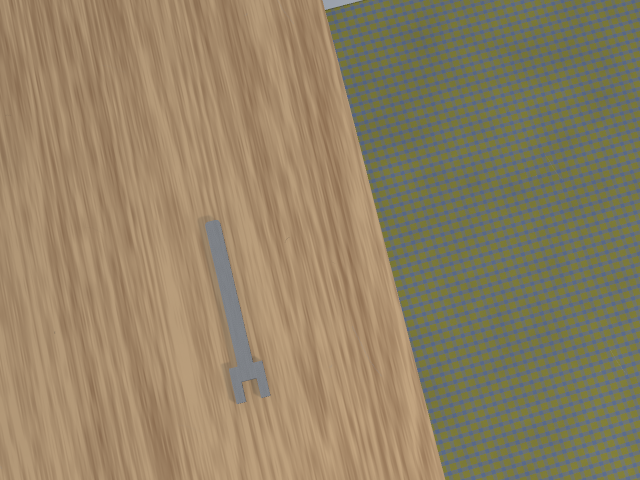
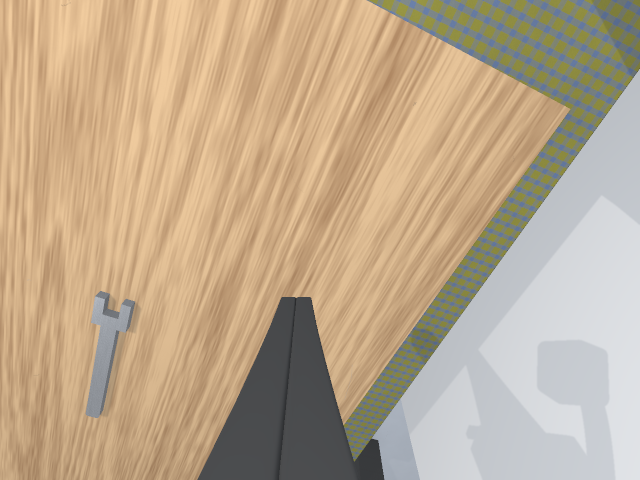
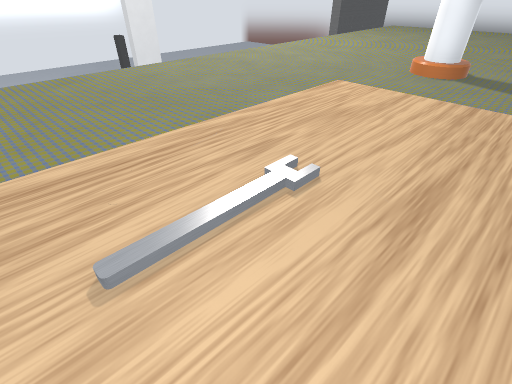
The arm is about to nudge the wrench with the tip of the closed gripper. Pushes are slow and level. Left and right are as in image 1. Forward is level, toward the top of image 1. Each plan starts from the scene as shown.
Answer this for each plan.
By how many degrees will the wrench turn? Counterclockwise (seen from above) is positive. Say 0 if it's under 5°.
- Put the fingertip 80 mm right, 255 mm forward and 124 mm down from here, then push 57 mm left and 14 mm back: 32
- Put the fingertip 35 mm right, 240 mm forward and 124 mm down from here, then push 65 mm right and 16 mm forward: -37
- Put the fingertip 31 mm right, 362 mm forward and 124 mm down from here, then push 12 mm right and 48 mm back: 0
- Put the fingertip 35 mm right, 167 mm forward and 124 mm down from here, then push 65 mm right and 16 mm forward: 26
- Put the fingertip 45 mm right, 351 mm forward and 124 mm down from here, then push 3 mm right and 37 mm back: 0
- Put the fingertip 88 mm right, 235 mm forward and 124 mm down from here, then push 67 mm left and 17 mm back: -34
